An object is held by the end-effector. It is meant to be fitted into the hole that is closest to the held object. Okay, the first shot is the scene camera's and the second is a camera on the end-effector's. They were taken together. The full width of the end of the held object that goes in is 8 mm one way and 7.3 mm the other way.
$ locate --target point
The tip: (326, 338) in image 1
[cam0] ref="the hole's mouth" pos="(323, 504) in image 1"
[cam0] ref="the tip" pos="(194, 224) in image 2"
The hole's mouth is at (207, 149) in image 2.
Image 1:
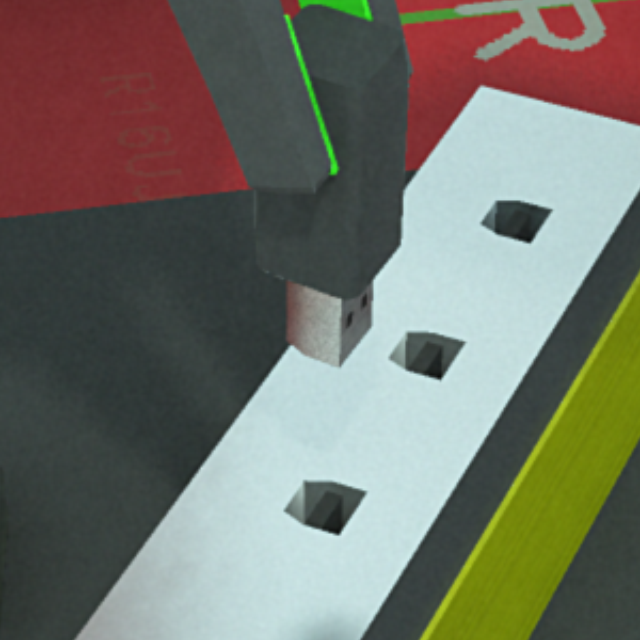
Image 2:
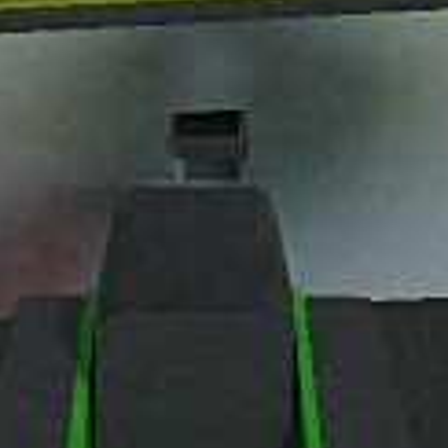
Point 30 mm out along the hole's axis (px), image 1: (322, 304)
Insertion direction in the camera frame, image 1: [-0.03, 0.71, 0.70]
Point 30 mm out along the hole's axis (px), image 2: (199, 247)
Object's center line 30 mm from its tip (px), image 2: (194, 355)
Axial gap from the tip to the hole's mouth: 24.8 mm
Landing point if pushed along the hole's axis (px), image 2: (201, 147)
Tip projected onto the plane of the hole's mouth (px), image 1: (327, 501)

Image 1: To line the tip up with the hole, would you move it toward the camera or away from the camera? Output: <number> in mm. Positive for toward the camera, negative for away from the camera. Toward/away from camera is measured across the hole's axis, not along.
0.5

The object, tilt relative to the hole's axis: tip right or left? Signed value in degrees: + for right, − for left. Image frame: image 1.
-1

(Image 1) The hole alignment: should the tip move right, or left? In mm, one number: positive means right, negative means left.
-0.4

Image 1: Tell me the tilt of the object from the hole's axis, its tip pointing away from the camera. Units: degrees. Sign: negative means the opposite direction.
3

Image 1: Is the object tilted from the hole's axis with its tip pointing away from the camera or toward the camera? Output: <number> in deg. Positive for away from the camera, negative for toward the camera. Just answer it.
3

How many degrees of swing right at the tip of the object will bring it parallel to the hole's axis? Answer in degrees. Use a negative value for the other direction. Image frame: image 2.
2

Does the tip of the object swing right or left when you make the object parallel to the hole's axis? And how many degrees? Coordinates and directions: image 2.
Right, 2°
